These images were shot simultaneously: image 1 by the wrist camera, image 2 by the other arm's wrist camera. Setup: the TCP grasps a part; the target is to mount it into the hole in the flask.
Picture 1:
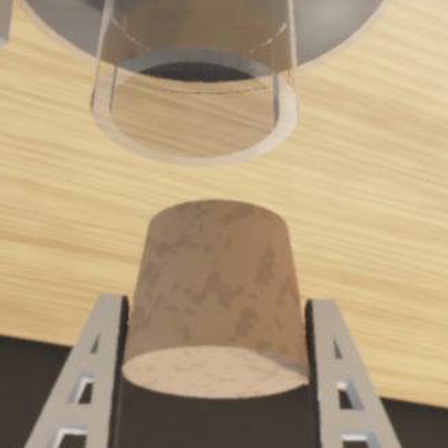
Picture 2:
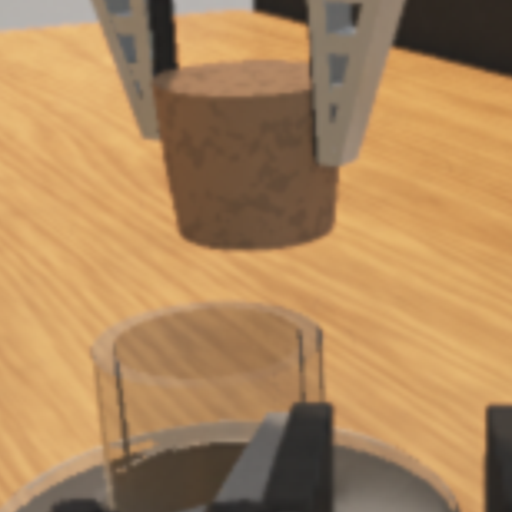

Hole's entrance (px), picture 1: [194, 114]
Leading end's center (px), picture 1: [218, 231]
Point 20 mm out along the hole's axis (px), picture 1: [189, 230]
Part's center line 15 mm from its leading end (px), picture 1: [216, 320]
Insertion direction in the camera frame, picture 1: [0.02, -0.79, 0.61]
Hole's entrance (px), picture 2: [208, 340]
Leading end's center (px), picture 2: [257, 227]
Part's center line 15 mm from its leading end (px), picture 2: [251, 131]
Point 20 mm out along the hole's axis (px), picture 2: [198, 208]
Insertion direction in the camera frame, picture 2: [0.01, 0.93, 0.38]
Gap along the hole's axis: 12 mm
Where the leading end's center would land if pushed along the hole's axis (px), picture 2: [261, 298]
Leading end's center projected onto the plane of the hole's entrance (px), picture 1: [219, 171]

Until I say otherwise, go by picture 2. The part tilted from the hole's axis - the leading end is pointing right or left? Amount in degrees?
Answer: 0°

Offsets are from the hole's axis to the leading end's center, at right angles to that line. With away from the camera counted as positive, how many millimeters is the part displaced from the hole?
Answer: 17 mm

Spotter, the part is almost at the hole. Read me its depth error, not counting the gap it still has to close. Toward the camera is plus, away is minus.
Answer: -17 mm
